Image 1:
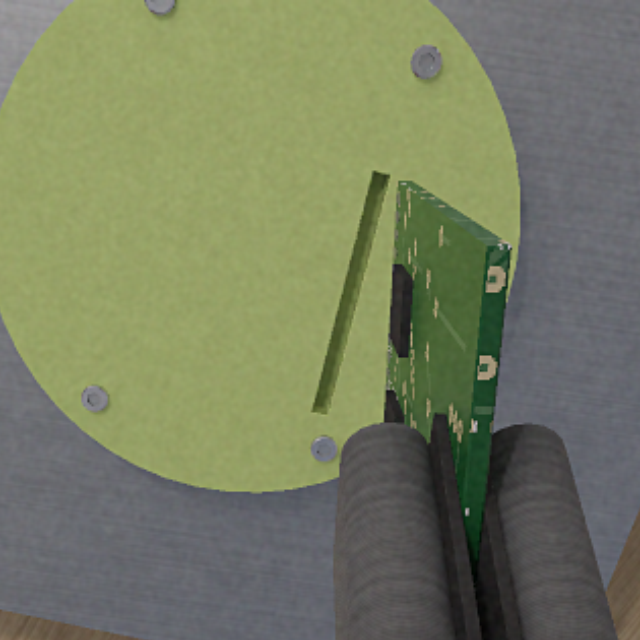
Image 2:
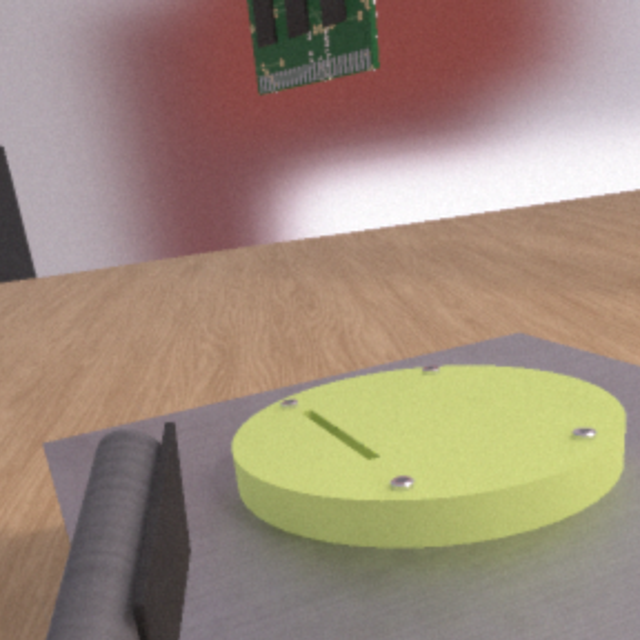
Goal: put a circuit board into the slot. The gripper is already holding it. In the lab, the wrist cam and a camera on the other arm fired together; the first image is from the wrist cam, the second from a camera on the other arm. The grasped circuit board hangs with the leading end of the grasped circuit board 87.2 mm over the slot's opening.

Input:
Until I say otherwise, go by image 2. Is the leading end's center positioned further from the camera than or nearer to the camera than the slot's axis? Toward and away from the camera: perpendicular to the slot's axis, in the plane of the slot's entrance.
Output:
nearer
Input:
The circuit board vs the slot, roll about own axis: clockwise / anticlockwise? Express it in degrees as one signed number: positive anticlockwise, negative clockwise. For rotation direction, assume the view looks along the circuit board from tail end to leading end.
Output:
12.3
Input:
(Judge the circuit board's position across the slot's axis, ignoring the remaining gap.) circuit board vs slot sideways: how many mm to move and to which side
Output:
3 mm, left
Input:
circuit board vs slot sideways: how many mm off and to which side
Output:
3 mm, right
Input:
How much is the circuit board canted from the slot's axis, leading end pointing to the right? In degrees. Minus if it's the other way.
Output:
0.0
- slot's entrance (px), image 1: x=349, y=299
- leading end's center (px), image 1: x=391, y=385
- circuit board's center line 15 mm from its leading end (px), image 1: x=405, y=420
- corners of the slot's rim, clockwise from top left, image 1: x=373, y=171, x=390, y=175, x=327, y=415, x=312, y=412
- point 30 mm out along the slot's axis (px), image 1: x=359, y=330
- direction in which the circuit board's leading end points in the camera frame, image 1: [0.04, -0.41, 0.91]
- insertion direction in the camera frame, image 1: [0.04, -0.41, 0.91]
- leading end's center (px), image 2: x=313, y=83
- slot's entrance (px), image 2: x=336, y=432
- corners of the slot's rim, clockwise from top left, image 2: x=300, y=411, x=310, y=409, x=380, y=456, x=368, y=459
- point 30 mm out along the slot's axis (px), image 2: x=325, y=326
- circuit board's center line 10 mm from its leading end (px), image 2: x=308, y=33
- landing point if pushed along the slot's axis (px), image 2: x=348, y=436
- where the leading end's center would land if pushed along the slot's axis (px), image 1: x=349, y=273
